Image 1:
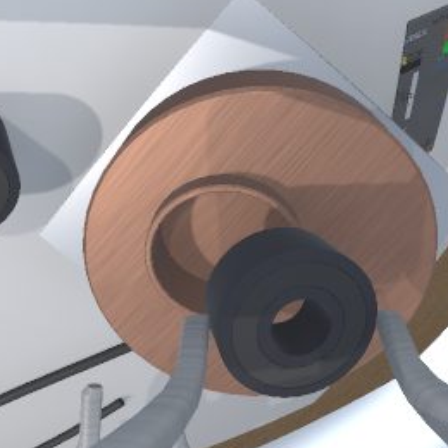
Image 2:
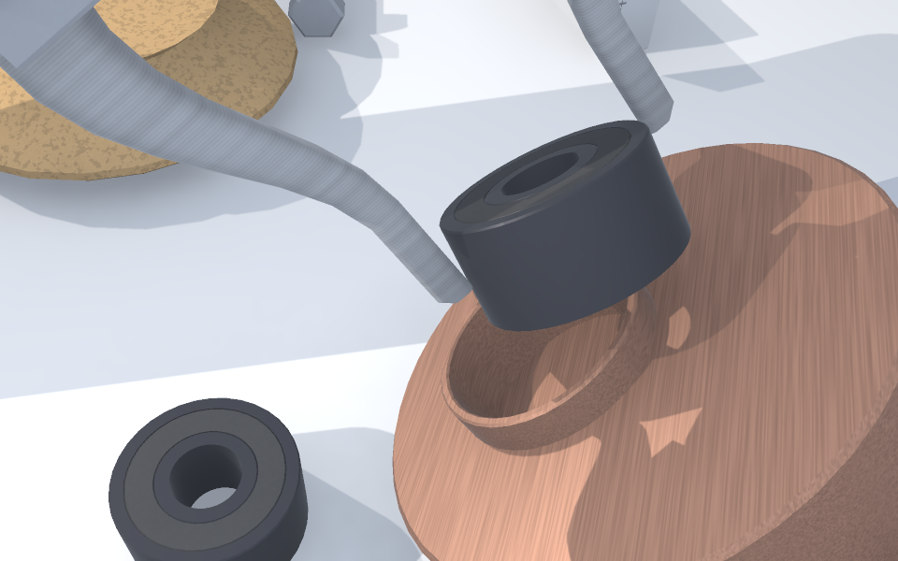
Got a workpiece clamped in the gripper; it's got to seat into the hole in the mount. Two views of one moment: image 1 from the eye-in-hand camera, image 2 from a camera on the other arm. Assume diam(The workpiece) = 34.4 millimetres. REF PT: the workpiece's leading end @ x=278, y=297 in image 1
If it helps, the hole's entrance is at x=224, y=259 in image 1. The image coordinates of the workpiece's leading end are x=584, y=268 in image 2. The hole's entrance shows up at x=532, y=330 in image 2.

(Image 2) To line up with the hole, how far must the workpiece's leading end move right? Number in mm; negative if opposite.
-12.8

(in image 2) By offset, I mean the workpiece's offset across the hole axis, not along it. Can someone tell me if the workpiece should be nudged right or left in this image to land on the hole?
It should be nudged left.

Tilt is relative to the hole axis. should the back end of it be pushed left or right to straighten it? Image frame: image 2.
left

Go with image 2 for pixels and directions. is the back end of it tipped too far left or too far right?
right

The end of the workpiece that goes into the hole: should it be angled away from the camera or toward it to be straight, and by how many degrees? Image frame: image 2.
Away from the camera, 12°

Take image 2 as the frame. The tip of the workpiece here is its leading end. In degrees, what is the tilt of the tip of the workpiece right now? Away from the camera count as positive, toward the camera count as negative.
-12°

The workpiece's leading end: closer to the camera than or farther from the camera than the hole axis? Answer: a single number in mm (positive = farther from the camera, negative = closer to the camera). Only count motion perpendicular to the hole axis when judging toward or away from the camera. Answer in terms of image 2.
-5.5

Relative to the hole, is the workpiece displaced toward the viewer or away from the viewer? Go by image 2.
Toward the viewer
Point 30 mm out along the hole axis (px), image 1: x=220, y=336
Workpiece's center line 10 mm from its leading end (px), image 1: x=291, y=314
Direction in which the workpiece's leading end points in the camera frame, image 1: [-0.22, -0.04, 0.98]
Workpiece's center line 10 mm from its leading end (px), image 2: x=558, y=213
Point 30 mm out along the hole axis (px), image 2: x=426, y=205
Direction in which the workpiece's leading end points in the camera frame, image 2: [0.45, 0.84, 0.32]
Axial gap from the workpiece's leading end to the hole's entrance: 6.9 mm
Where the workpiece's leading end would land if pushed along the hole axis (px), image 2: x=606, y=296
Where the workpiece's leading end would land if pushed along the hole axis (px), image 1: x=276, y=282

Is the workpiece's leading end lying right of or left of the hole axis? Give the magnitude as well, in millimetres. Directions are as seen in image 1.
12.2 mm right
